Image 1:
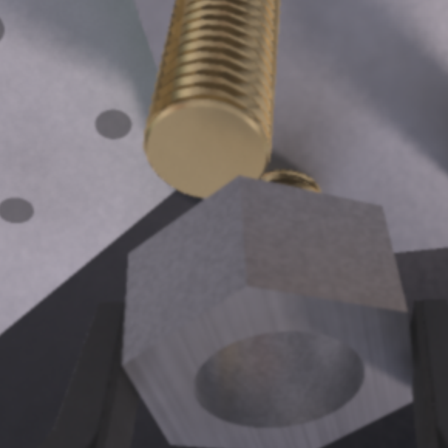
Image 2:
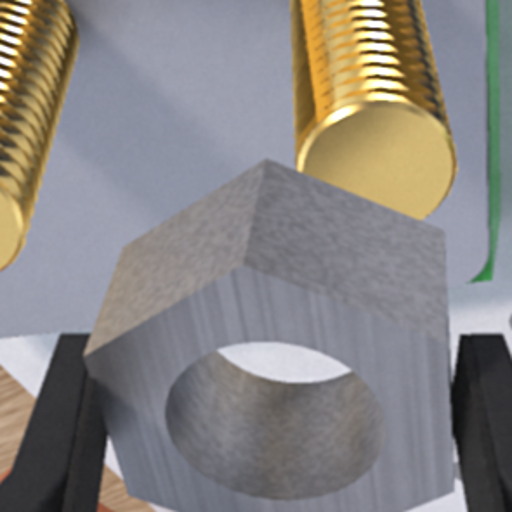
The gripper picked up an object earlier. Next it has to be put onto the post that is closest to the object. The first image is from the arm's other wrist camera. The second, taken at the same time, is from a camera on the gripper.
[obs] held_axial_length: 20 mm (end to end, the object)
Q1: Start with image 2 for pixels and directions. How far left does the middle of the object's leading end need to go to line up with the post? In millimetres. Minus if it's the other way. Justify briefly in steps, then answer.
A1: Leading end at (291, 310), post at (377, 173)
Gap along the axis ≈ 30.4 mm
Pushed straight on, it lands at (288, 175)
Its miss has a component of 88.3 px left
Scale that way ≈ 6.91 px/mm
Offset = 88.3 / 6.91 = 12.8 mm
=> -12.8
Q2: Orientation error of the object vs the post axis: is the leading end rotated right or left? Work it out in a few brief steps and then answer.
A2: Leading end at (291, 310)
20 mm back along its center line: (274, 423)
If it were straight, that would be at (294, 426)
The difference has a component of 19.7 px left
At about 9.03 px/mm, that's 19.7 / 9.03 = 2.2 mm
Its back end leans asin(2.2 / 20) = 6° that way, so its leading end points right
=> right
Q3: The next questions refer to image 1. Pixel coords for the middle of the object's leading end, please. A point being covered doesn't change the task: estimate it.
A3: (269, 275)
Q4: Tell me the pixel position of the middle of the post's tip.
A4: (207, 154)
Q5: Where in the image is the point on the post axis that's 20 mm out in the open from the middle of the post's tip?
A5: (196, 231)
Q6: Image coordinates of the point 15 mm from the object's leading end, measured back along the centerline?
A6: (277, 352)
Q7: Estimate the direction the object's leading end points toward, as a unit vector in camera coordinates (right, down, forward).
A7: [-0.14, -0.74, 0.65]
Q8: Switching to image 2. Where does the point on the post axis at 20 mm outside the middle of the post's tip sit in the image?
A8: (388, 257)
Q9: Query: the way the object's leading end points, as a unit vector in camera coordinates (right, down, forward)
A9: [0.11, -0.63, 0.77]
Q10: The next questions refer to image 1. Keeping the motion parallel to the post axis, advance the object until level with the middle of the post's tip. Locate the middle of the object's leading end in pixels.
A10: (276, 152)
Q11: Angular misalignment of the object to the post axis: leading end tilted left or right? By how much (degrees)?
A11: 6° left
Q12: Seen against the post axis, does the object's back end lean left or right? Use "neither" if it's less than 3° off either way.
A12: right
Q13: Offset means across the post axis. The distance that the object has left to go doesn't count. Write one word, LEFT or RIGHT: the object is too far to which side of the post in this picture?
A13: RIGHT
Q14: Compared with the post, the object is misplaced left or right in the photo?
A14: Right
